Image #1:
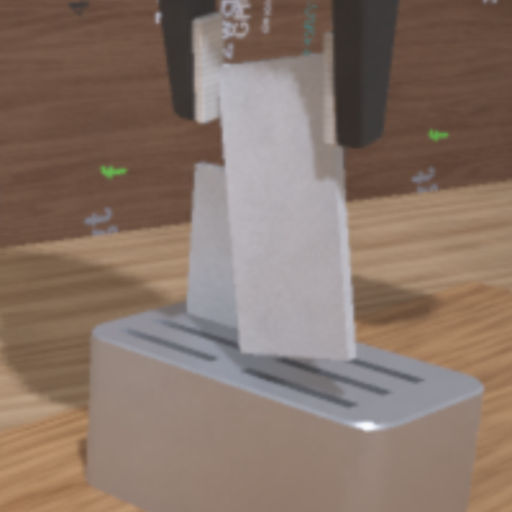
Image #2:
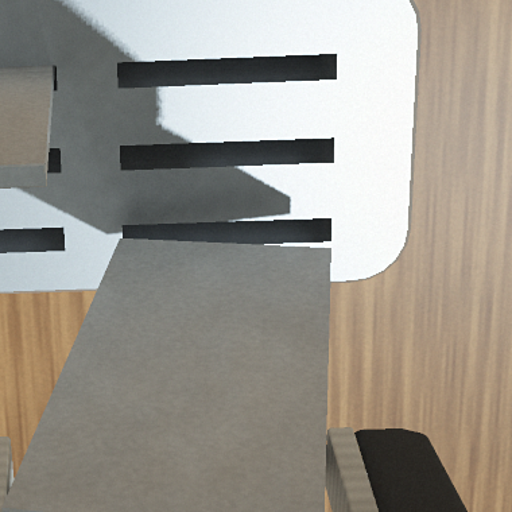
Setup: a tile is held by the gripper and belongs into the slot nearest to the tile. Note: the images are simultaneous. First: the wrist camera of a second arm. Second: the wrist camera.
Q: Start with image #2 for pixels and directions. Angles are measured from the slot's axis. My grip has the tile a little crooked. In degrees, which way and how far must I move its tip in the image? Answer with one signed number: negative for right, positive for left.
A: 11.1°
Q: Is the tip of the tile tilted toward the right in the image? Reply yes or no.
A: yes
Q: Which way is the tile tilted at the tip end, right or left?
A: Right
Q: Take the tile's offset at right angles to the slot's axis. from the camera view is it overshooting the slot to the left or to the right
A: to the left
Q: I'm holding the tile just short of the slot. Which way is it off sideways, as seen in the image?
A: Left.
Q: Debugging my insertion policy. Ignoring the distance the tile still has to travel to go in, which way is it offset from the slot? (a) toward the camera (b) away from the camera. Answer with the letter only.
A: a
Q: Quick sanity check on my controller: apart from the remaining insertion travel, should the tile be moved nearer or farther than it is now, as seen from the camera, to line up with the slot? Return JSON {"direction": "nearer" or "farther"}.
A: {"direction": "farther"}
